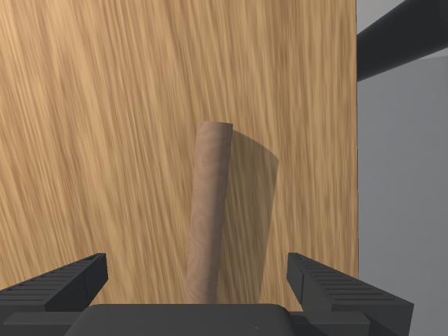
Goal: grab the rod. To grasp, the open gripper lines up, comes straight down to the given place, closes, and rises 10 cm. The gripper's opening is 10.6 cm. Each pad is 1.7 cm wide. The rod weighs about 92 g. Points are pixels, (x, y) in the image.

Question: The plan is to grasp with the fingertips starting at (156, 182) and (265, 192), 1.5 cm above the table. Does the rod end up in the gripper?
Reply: Yes.
